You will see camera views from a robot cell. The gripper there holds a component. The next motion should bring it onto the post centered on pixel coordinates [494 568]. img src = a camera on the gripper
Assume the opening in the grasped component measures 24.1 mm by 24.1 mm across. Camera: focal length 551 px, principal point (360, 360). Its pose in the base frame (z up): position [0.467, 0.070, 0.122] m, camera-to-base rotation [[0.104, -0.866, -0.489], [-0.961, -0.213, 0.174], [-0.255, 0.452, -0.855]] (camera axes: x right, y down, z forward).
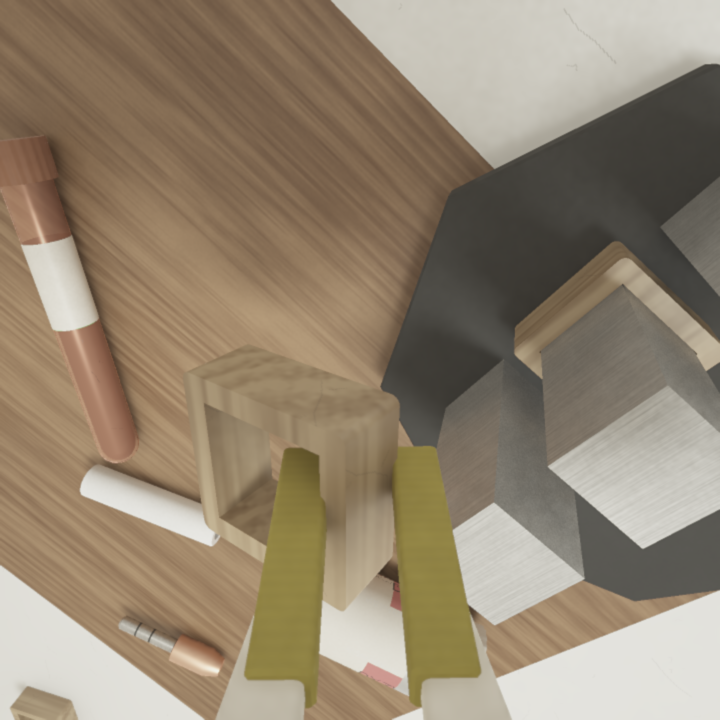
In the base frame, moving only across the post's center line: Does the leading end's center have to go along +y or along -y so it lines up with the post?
-y

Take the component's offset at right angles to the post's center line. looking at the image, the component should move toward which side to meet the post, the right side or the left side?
the right side

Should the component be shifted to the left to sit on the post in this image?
No

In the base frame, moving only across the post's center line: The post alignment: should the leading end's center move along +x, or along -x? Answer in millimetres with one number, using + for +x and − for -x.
-23

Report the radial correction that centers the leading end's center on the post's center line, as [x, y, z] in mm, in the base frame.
[-23.4, -36.2, 0.0]

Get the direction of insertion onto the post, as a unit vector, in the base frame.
[0.00, 0.00, -1.00]

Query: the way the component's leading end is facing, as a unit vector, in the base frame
[0.01, -0.36, -0.93]

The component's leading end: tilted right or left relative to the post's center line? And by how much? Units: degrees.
Right, 21°

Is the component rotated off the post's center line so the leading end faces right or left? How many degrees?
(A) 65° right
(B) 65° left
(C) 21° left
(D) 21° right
D

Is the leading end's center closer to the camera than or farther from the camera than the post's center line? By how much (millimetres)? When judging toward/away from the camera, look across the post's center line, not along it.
Closer, 22 mm

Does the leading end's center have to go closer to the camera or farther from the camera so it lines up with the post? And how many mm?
Farther, 22 mm
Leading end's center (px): (317, 449)
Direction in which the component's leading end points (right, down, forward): [0.58, -0.35, 0.73]
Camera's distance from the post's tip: 11.9 cm
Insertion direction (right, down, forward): [0.25, -0.45, 0.85]
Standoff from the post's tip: 6 mm
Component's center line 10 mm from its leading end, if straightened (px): (298, 486)
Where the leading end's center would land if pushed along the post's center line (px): (328, 429)
